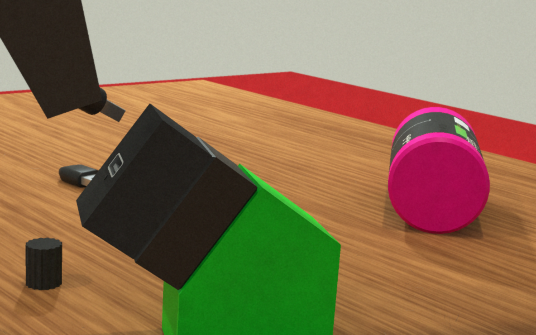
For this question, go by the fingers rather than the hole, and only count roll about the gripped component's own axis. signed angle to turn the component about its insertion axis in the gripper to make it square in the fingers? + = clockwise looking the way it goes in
+8°

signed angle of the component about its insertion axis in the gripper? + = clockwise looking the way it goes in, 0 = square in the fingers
-8°

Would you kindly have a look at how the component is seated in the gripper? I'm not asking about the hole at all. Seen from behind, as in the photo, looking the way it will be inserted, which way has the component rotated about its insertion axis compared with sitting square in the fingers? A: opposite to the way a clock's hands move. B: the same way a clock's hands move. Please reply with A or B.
A

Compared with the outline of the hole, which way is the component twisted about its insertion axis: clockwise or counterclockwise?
It's twisted counterclockwise.

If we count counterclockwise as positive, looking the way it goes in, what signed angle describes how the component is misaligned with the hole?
8°

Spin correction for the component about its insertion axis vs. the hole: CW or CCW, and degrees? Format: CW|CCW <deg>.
CW 8

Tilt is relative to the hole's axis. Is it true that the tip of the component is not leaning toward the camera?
Yes

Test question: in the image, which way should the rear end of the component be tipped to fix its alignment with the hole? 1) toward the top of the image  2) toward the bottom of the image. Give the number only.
1

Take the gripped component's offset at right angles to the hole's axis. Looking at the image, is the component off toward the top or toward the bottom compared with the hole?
It's off toward the top of the image.

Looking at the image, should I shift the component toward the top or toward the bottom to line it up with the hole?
Shift it toward the bottom of the image.

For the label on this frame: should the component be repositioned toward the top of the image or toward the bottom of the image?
Bottom
